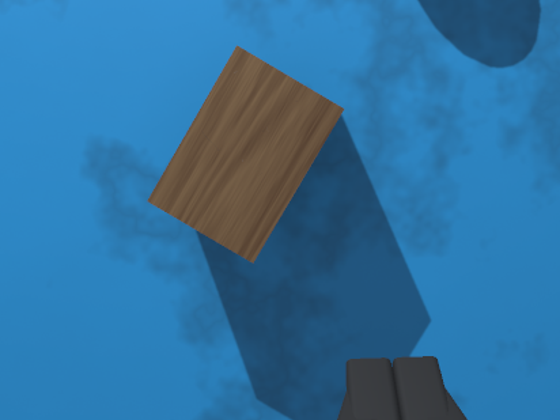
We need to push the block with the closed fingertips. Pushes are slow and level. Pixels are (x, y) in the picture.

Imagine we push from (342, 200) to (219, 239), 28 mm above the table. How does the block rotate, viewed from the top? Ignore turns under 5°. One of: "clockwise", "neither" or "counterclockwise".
clockwise

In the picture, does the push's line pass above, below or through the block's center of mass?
Below it

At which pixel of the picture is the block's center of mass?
(252, 151)

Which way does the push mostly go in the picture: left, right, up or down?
left
